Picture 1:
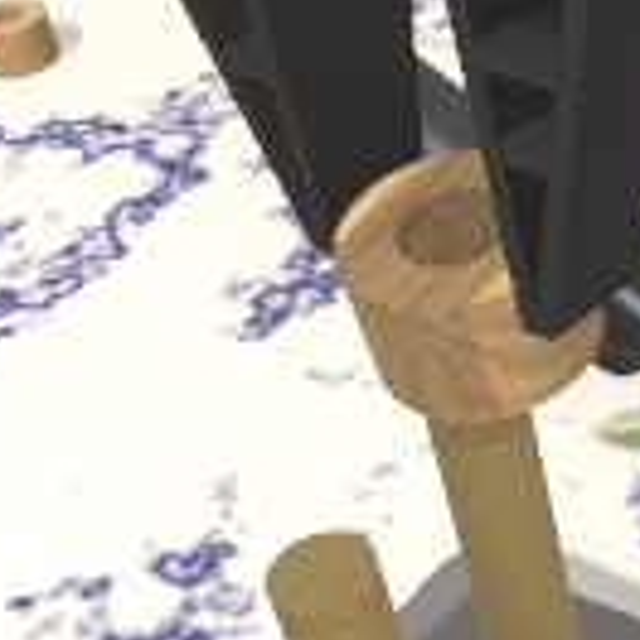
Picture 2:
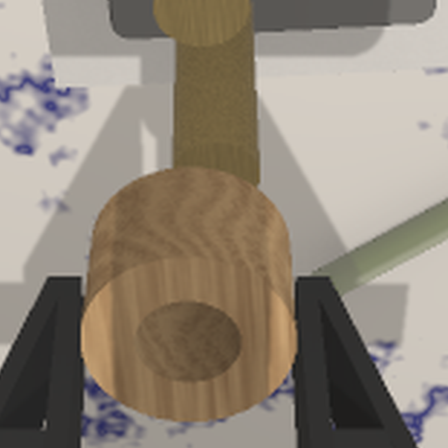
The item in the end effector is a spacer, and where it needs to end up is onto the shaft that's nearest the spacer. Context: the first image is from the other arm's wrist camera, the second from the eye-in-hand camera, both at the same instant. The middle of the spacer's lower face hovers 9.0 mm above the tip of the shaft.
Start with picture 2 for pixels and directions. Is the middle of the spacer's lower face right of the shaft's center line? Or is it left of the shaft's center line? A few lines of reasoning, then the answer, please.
Leading end at (190, 246), shaft at (216, 176)
Gap along the axis ≈ 9.0 mm
Pushed straight on, it lands at (191, 184)
Its miss has a component of 24.6 px left
Scale that way ≈ 9.16 px/mm
Offset = 24.6 / 9.16 = 2.7 mm
Answer: left
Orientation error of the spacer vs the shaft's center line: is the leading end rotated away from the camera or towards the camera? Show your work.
If it were straight, the spacer would be seen about 46° from end-on
It's seen about 41° from end-on
Its back end leans 46 - 41 = 5° towards the camera, so its leading end points away from the camera
Answer: away
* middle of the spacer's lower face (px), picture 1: (491, 340)
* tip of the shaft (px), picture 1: (478, 412)
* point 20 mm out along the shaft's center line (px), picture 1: (436, 240)
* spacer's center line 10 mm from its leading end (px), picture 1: (464, 258)
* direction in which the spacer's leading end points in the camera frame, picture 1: [0.12, 0.66, 0.74]
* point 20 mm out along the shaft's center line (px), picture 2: (217, 323)
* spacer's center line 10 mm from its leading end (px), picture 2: (188, 315)
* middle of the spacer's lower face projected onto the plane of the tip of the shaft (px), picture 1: (508, 415)
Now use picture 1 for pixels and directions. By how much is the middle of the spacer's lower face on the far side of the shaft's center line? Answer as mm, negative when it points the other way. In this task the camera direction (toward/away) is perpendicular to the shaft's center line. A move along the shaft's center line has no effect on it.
-1.3
